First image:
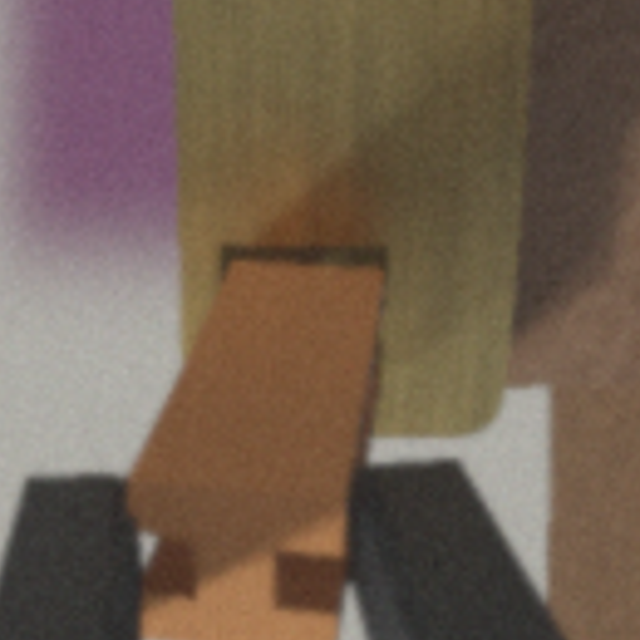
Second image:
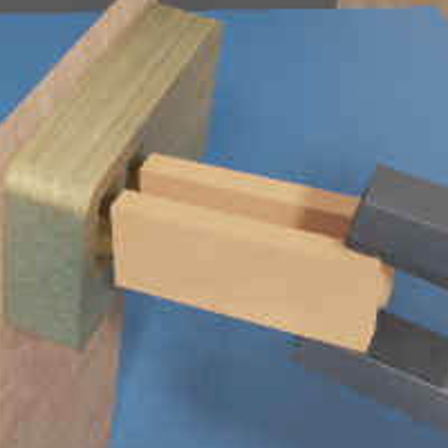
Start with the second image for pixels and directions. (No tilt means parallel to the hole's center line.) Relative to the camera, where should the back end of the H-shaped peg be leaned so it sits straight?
Away from the camera
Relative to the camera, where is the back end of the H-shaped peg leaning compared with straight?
Toward the camera
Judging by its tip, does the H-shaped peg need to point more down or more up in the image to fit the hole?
up
